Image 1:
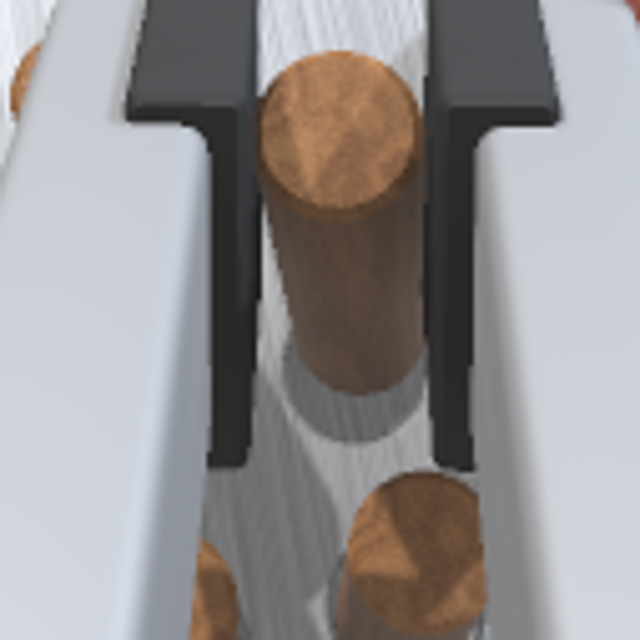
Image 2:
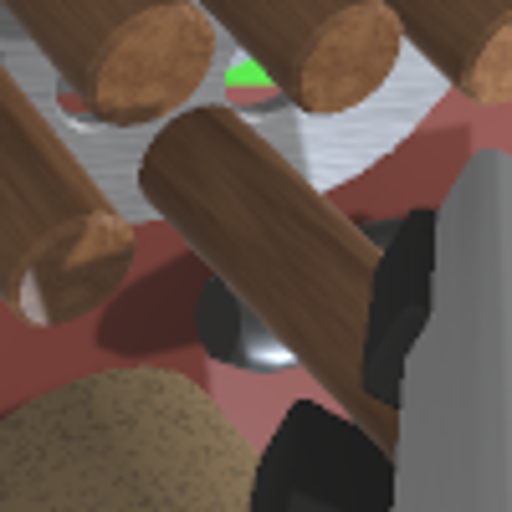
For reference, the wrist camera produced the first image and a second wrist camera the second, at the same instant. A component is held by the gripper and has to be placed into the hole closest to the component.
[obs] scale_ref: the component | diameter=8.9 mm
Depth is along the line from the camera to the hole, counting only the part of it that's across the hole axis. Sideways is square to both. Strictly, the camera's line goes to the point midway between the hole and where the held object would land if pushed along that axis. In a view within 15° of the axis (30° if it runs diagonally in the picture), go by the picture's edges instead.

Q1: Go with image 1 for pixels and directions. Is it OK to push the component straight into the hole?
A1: Not yet. Swing the component's tail end 4 deg right, pivoting on its tip. Then push it straight in.
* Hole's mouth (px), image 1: (355, 368)
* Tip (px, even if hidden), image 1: (360, 326)
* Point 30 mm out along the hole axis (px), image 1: (373, 242)
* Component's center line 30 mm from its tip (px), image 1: (343, 186)
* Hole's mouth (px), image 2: (118, 73)
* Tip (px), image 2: (188, 152)
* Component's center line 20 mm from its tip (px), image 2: (351, 316)
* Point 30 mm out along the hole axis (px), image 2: (339, 333)
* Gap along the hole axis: 10 mm
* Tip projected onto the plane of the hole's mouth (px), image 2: (121, 73)
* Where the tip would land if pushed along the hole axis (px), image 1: (355, 364)
